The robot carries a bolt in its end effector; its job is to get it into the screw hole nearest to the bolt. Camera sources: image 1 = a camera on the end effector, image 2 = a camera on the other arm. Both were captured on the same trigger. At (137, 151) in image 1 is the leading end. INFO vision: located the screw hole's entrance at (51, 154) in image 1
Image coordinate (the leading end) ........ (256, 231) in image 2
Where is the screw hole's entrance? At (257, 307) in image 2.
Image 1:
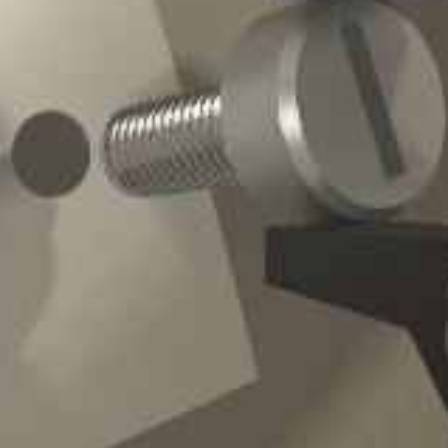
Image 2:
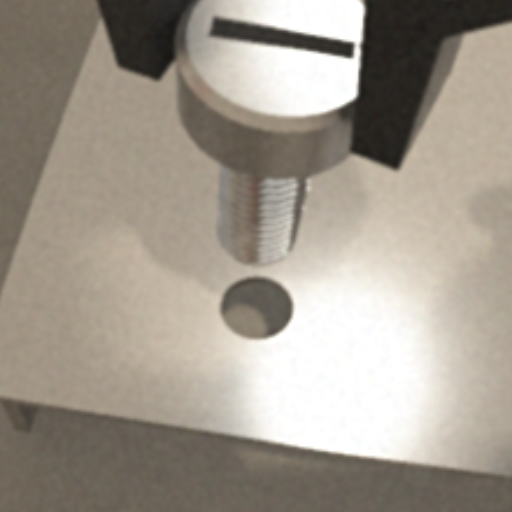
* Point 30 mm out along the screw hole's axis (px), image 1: (153, 151)
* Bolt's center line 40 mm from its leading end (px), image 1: (351, 106)
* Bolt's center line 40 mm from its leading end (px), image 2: (280, 57)
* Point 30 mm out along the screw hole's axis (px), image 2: (261, 198)
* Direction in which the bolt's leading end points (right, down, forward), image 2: [-0.05, 0.36, 0.93]
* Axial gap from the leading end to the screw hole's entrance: 23.5 mm
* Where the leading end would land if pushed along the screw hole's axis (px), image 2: (253, 313)
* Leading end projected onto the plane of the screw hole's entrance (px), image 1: (60, 154)

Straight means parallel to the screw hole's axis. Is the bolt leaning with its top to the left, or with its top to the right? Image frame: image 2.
Top to the right

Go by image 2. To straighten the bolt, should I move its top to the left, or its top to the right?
Top to the left

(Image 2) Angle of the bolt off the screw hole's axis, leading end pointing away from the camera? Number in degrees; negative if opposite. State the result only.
+7

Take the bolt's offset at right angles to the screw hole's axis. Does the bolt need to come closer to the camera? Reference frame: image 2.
No.
